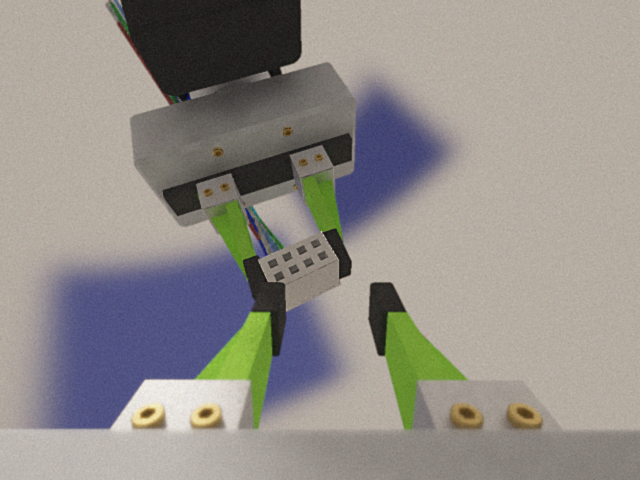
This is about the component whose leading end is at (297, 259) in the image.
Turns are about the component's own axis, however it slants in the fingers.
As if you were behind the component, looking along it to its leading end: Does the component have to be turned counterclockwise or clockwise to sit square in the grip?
Counterclockwise
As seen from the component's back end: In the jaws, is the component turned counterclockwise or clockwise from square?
Clockwise
